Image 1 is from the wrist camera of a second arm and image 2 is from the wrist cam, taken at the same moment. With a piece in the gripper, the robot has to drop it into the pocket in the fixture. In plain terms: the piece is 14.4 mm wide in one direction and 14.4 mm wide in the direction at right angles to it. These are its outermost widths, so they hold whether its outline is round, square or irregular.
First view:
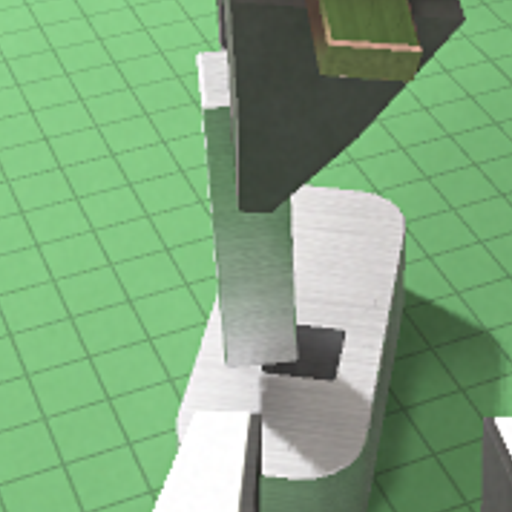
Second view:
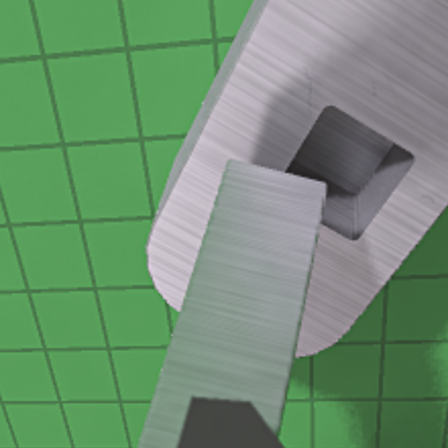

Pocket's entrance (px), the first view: [304, 350]
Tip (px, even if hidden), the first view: [258, 338]
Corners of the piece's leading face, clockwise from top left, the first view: [223, 317], [286, 310], [294, 360], [229, 367]
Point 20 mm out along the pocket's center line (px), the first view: [304, 276]
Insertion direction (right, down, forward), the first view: [0.00, 0.85, 0.53]
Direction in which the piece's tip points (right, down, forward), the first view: [0.03, 0.77, 0.64]
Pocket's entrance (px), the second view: [342, 176]
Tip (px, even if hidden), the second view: [267, 212]
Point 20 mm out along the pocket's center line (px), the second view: [338, 245]
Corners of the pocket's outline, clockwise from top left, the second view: [327, 101], [418, 157], [355, 243], [270, 195]
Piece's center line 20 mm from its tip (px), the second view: [244, 303]
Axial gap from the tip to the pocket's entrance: 8 mm
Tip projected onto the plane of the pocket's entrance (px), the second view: [271, 187]
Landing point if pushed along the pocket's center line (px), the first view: [259, 368]

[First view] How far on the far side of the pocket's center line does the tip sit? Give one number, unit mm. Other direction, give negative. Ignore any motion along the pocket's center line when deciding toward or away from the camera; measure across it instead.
-5

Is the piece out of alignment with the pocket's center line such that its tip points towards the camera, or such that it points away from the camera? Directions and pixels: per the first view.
Away

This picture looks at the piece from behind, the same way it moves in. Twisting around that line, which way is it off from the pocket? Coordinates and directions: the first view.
Counterclockwise.

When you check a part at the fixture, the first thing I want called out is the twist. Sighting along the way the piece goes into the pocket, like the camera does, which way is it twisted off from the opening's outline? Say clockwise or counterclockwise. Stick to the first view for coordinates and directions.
counterclockwise

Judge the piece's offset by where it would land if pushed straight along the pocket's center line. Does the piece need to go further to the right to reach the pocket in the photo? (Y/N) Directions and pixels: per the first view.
Y

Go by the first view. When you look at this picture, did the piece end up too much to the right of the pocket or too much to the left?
left
